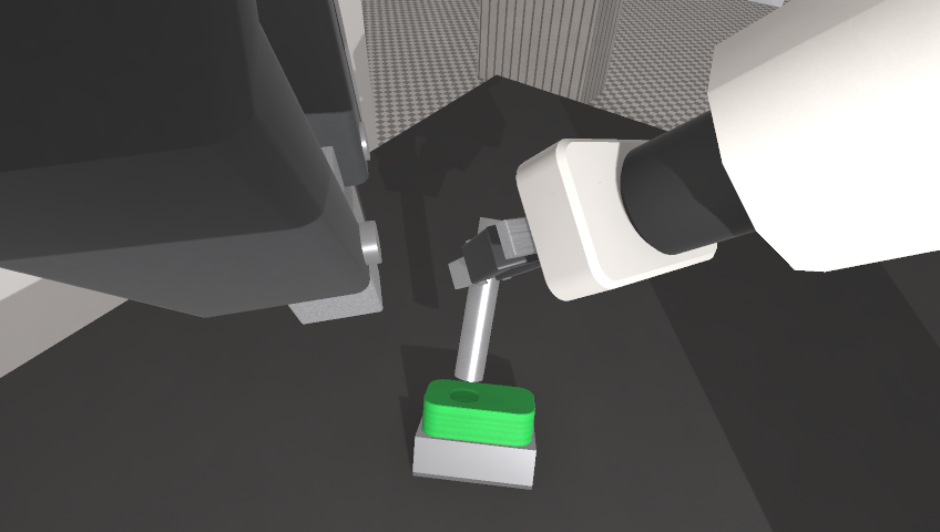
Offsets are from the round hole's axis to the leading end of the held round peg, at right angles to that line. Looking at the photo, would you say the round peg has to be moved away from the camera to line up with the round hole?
Yes

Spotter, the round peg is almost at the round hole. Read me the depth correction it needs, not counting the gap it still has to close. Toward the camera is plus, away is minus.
-14 mm

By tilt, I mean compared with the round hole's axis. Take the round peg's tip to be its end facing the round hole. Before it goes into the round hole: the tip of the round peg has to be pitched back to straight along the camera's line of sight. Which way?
Away from the lens

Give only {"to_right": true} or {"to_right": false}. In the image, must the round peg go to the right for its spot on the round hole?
{"to_right": false}

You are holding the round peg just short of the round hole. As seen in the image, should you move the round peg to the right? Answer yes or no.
No

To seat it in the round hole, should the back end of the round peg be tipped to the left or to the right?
left

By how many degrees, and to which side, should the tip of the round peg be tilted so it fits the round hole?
4° to the right

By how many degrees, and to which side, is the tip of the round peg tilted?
4° to the left
